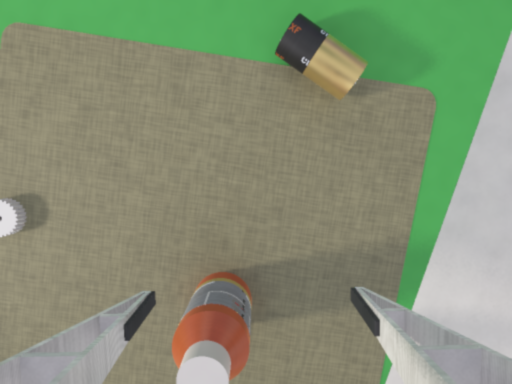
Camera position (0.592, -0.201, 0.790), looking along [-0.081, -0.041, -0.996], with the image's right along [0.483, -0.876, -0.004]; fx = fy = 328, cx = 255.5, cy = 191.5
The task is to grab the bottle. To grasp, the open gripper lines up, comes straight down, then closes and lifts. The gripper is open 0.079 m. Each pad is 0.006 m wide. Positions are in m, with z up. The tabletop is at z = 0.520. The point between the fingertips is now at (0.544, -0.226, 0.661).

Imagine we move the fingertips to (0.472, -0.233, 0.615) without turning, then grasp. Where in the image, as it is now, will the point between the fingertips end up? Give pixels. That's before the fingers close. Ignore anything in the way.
(204, 375)

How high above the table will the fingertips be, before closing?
0.095 m

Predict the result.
It's held firmly, and lifts cleanly.
